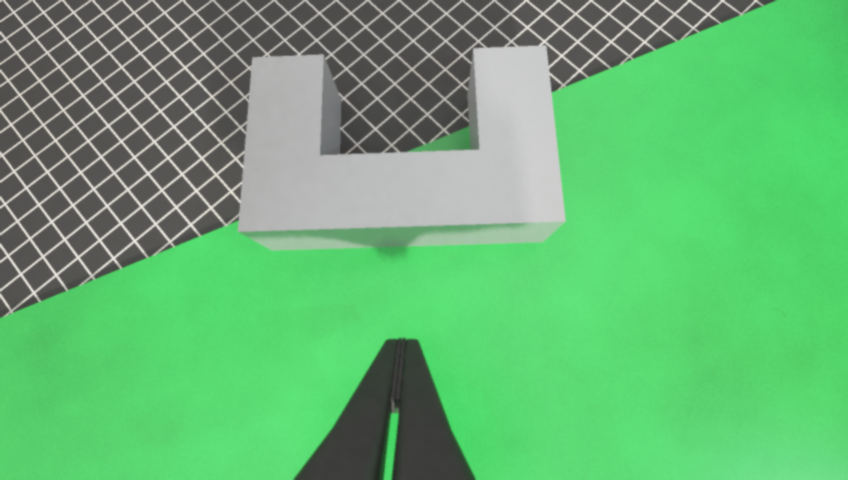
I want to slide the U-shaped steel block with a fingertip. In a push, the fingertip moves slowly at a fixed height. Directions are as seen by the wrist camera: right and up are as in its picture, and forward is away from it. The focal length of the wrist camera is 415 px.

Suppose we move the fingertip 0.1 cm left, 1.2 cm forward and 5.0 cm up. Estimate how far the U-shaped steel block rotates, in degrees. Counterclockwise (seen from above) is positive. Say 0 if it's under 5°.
0
